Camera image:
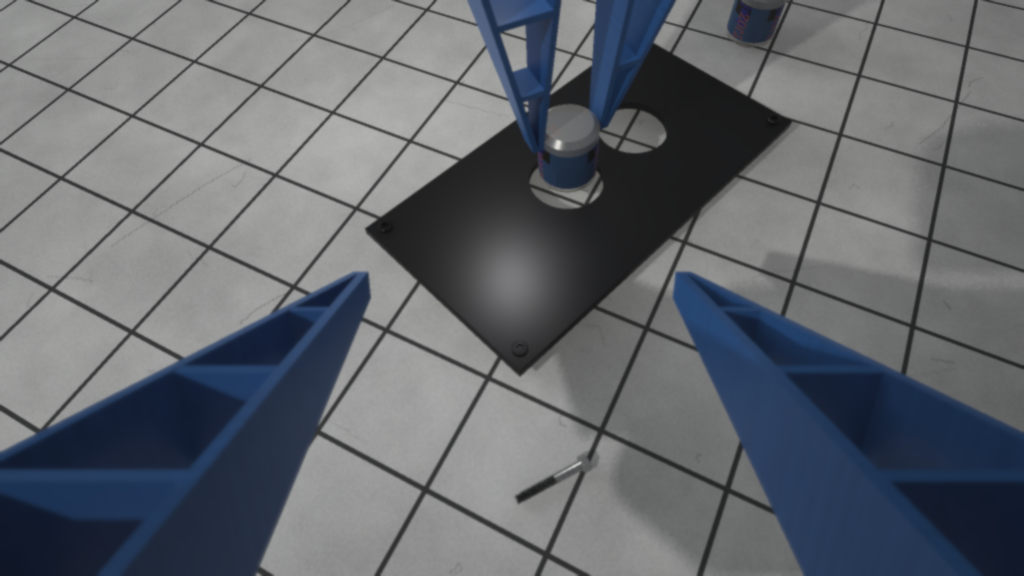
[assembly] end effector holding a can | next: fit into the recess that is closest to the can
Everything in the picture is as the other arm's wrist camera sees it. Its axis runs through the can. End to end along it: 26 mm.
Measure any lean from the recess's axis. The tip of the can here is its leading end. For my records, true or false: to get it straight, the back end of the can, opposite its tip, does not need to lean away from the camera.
False
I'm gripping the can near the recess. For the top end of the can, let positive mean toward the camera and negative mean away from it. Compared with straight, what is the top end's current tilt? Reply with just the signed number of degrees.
2
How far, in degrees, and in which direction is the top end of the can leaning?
2° to the left
